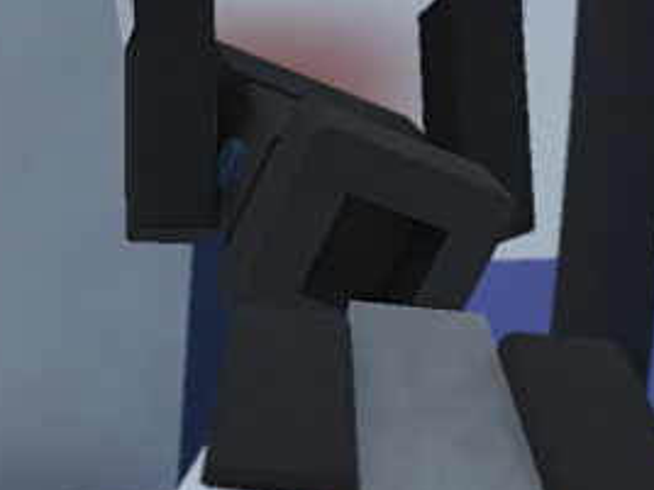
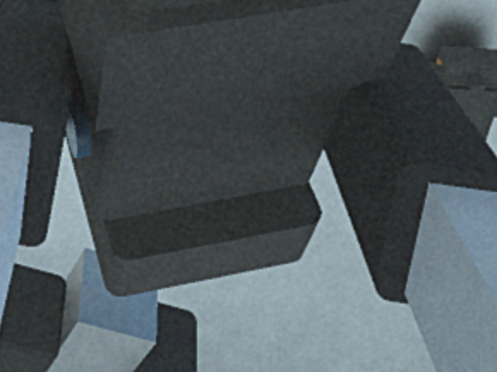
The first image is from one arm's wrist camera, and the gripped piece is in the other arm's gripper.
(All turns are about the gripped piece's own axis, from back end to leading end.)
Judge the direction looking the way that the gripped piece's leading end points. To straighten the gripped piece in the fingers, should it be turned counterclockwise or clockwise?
Clockwise

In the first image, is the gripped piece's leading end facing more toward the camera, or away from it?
Toward

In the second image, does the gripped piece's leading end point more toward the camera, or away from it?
Away
